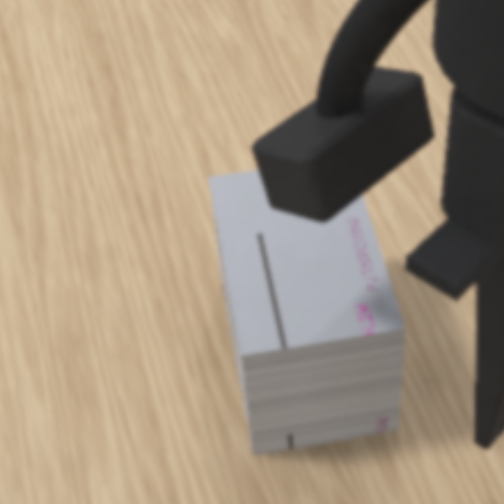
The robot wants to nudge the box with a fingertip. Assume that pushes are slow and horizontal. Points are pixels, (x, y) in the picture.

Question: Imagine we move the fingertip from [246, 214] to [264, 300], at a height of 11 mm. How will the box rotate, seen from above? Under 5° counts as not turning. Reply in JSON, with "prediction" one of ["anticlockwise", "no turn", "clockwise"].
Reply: {"prediction": "anticlockwise"}
